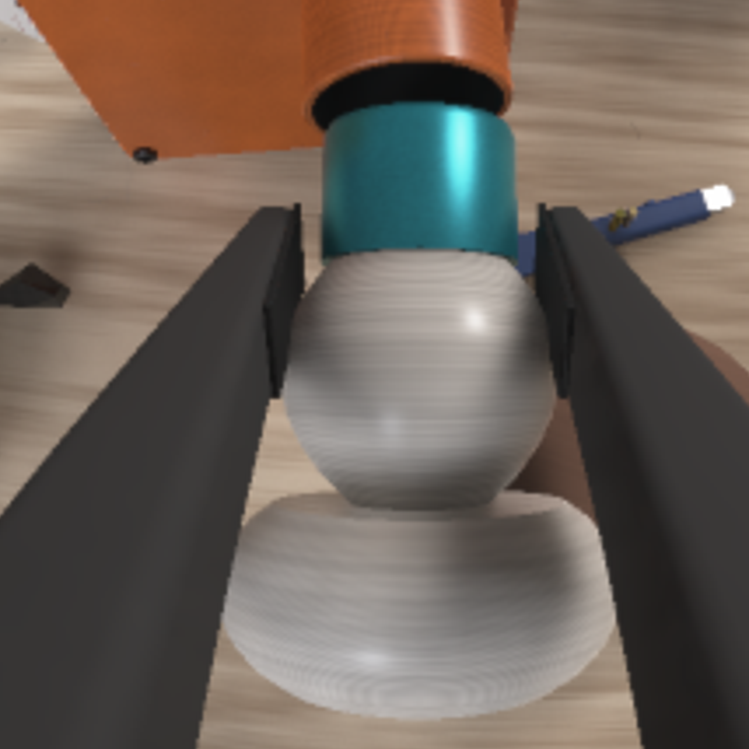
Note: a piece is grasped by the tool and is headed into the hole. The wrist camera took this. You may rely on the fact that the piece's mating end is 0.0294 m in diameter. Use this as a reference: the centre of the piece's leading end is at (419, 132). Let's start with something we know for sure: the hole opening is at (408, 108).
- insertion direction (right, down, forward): [-0.08, -0.92, 0.39]
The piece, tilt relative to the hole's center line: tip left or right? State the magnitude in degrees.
right, 4 degrees
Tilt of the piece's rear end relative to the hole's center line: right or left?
left
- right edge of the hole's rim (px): (504, 101)
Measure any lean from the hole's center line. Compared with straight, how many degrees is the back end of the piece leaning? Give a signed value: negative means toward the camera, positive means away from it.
+7°
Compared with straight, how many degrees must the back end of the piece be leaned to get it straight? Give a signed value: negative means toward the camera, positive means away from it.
-7°
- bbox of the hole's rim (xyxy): [311, 61, 504, 148]
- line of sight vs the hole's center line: 64 degrees
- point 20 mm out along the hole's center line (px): (418, 232)
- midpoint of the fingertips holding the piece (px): (419, 245)
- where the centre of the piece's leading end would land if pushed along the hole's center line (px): (417, 113)
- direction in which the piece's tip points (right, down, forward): [0.00, -0.96, 0.27]
